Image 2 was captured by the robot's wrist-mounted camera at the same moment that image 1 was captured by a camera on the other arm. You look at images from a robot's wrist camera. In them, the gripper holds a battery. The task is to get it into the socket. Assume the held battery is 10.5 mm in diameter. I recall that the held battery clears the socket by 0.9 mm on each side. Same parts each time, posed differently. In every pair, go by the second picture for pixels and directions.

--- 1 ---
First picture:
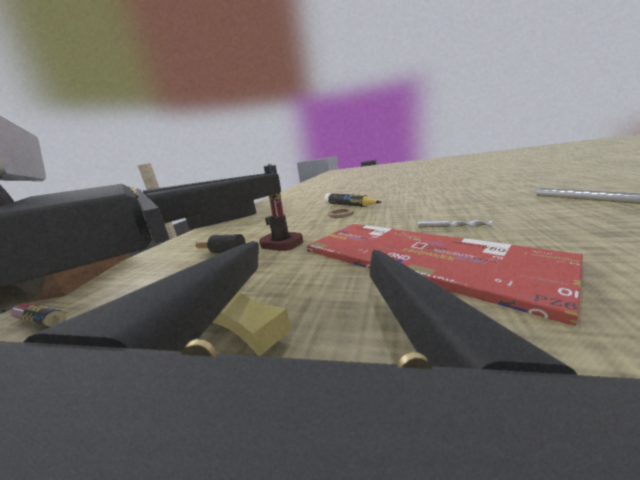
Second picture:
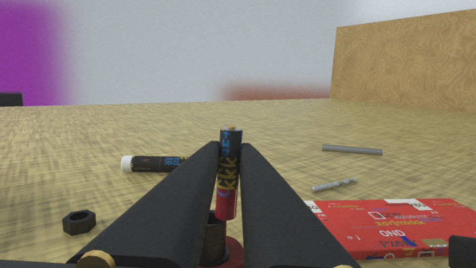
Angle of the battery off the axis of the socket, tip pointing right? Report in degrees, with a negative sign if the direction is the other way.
-2

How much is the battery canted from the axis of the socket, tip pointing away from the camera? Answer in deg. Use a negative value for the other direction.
-1
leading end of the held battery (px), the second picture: (225, 216)
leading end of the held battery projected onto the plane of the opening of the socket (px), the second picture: (225, 219)

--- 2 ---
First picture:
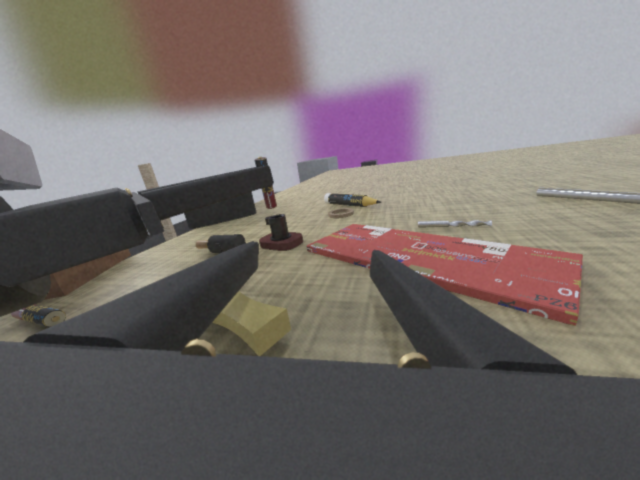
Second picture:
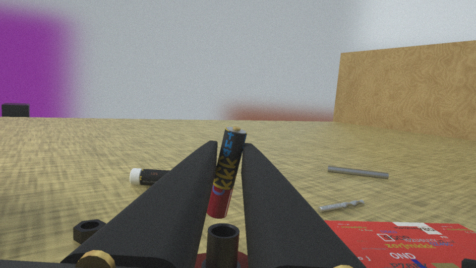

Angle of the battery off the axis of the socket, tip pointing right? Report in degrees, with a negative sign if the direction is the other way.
-9

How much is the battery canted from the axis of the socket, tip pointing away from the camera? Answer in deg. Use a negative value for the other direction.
+6
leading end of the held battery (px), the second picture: (216, 213)
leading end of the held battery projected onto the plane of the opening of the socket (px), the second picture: (215, 230)

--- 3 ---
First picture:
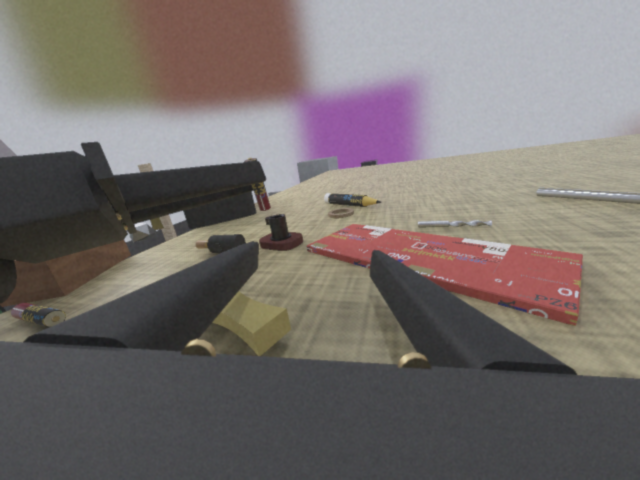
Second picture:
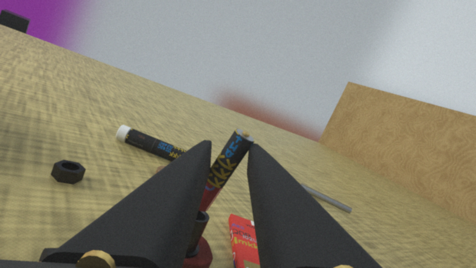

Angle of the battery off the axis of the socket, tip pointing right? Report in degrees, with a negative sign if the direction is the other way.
-9

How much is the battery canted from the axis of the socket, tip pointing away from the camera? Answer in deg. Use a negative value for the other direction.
+8
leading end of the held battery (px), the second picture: (198, 204)
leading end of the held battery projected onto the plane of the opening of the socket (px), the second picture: (191, 220)

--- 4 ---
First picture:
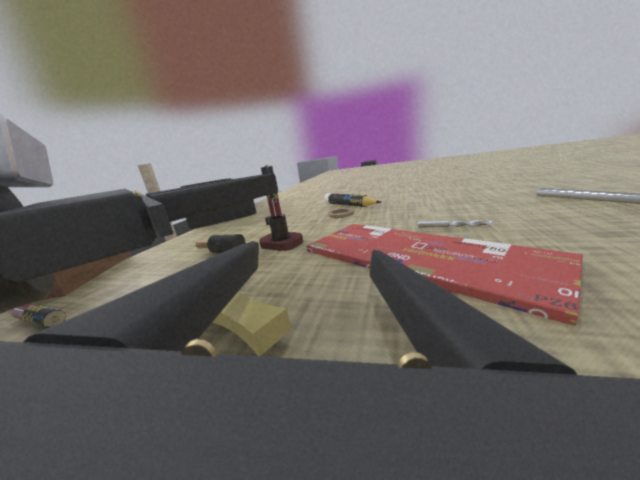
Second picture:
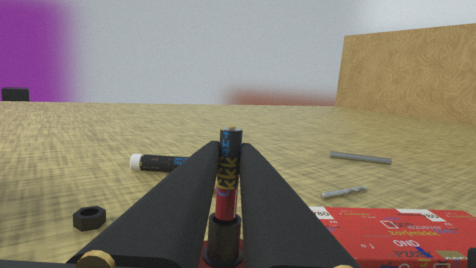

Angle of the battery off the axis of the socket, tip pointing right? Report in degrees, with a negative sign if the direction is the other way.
0

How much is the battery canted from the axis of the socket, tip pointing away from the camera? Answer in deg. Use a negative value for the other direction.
0
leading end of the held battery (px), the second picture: (225, 216)
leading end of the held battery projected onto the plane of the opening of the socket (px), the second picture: (225, 218)
